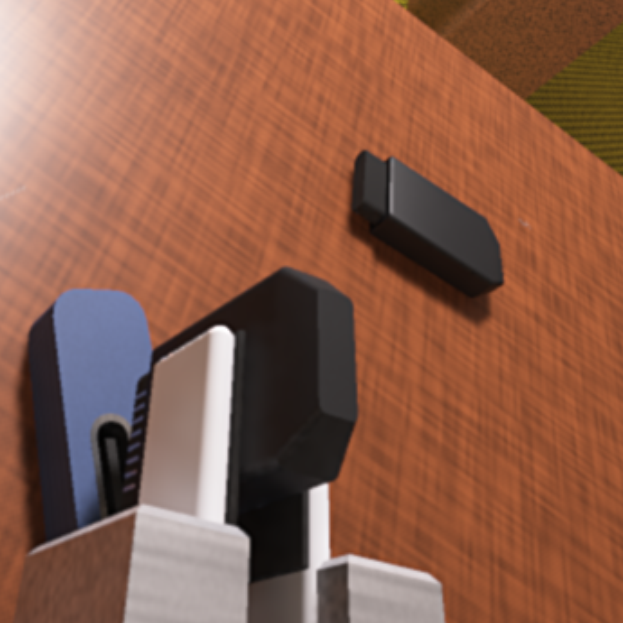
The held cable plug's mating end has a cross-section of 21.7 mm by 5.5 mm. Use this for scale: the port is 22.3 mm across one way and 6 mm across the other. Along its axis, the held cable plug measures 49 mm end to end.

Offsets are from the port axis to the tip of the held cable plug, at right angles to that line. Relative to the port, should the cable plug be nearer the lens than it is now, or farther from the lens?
Nearer
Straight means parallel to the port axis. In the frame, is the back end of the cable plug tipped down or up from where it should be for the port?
down
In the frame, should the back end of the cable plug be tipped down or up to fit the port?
up
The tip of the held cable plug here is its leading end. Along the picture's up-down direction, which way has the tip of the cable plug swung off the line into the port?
Upward
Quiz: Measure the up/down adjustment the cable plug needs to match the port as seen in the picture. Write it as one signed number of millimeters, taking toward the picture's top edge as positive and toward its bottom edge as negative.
-3.8 mm
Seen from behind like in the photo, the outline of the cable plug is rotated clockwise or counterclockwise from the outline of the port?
clockwise
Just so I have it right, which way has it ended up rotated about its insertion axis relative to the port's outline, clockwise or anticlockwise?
Clockwise
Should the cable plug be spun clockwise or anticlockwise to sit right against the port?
anticlockwise
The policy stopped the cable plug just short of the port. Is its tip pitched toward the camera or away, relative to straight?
Its tip is pitched away from the camera.
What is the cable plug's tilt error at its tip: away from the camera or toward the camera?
The tip is off by 6° away from the camera.
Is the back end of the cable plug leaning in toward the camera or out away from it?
toward
